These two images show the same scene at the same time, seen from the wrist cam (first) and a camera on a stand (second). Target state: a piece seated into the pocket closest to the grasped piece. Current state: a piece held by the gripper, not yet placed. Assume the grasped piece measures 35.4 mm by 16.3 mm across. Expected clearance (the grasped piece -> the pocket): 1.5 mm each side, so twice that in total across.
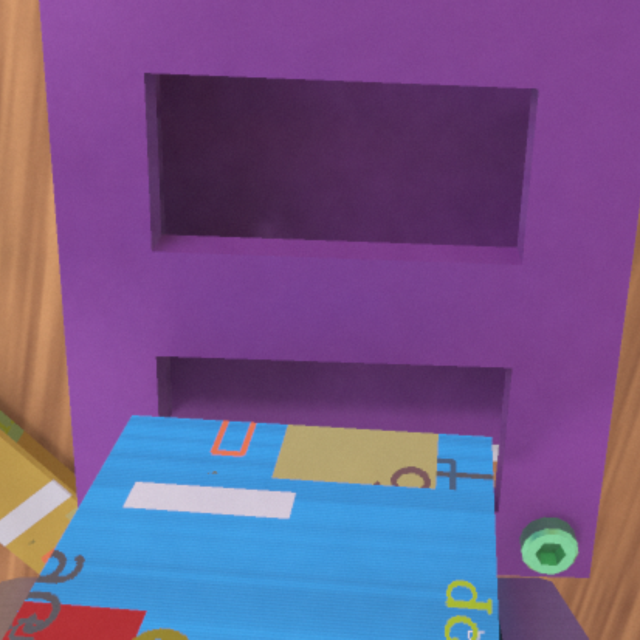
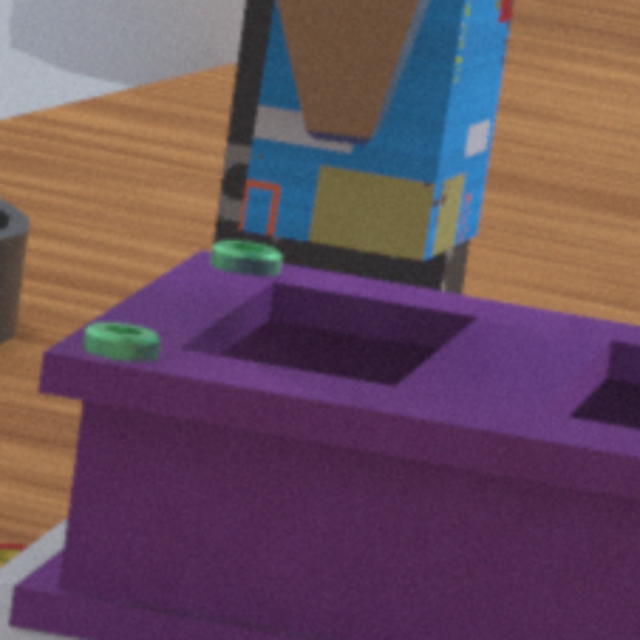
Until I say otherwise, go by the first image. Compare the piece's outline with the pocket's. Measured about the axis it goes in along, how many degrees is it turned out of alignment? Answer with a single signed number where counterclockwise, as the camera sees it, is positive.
+2.6 degrees
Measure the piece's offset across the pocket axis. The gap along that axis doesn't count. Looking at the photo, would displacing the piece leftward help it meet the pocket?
No
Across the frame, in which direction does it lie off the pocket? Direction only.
left
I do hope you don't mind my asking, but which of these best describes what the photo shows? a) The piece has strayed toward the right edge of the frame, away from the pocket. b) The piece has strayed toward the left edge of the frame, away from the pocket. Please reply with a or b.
b
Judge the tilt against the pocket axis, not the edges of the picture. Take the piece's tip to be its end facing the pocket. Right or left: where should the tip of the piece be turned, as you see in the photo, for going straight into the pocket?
left
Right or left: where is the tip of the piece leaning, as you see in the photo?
right
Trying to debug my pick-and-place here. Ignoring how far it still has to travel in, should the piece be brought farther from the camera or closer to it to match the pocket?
Farther
